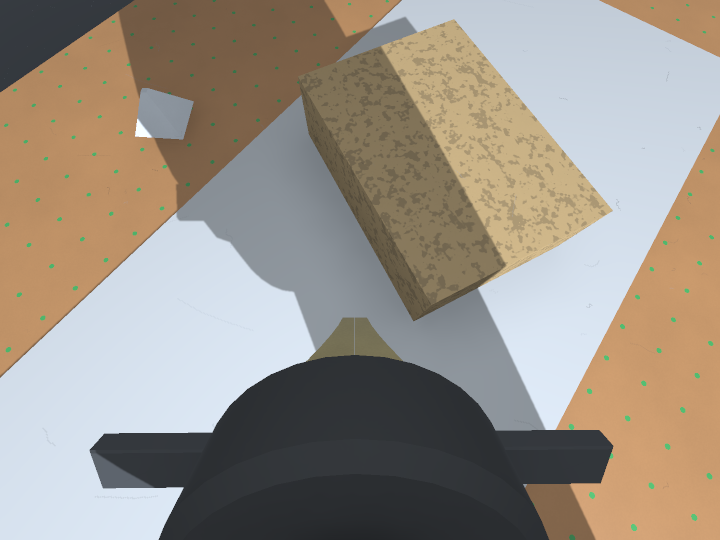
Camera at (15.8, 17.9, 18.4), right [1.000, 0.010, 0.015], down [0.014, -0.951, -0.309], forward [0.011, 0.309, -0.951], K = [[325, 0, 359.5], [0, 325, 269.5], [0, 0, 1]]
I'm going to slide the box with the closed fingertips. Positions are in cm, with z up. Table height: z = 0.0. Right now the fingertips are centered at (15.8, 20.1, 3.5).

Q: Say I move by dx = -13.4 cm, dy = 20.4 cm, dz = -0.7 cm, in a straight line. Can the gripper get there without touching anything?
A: Yes.
